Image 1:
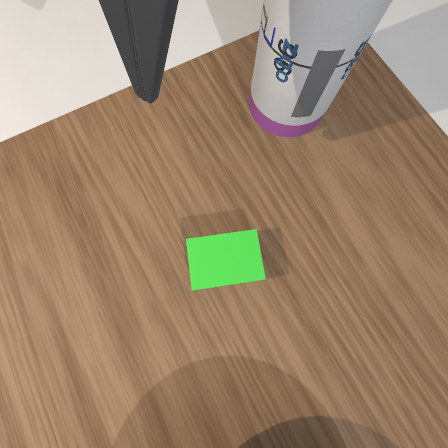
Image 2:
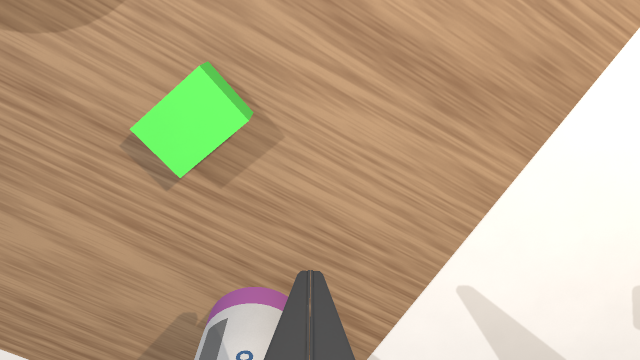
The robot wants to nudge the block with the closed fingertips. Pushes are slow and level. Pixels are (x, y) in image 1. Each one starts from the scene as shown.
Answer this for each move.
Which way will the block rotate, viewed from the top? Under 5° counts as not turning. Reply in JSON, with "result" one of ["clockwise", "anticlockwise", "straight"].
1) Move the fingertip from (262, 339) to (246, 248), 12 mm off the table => {"result": "anticlockwise"}
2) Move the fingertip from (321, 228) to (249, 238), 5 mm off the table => {"result": "anticlockwise"}
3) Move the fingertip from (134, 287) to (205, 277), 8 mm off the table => {"result": "anticlockwise"}
